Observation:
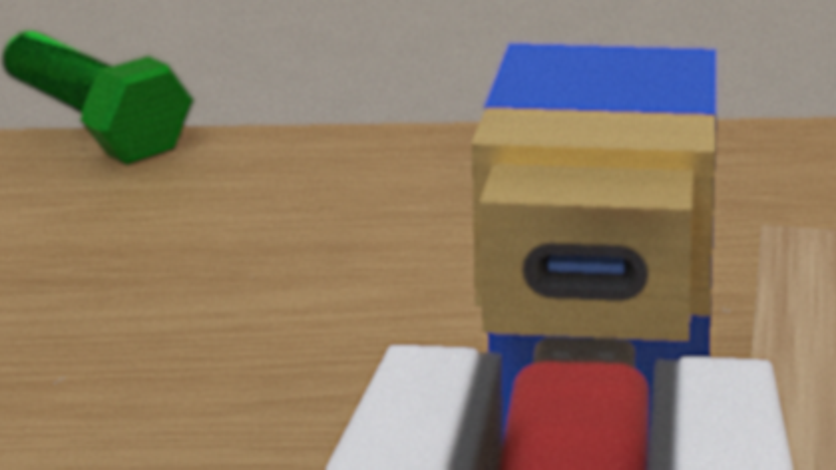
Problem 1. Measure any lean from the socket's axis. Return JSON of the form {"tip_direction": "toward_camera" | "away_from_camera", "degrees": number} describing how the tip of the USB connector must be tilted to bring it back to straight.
{"tip_direction": "toward_camera", "degrees": 5.4}

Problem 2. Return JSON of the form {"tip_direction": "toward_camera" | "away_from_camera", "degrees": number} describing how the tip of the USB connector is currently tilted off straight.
{"tip_direction": "away_from_camera", "degrees": 5.4}

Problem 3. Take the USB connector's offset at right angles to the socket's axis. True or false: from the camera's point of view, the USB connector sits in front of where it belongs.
False

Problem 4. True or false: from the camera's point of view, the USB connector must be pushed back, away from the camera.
False

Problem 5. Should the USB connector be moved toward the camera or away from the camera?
toward the camera

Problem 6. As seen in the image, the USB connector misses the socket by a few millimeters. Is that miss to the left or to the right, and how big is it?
To the right, 1 mm

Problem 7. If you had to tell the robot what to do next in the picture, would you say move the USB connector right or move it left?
I'd say move it left.
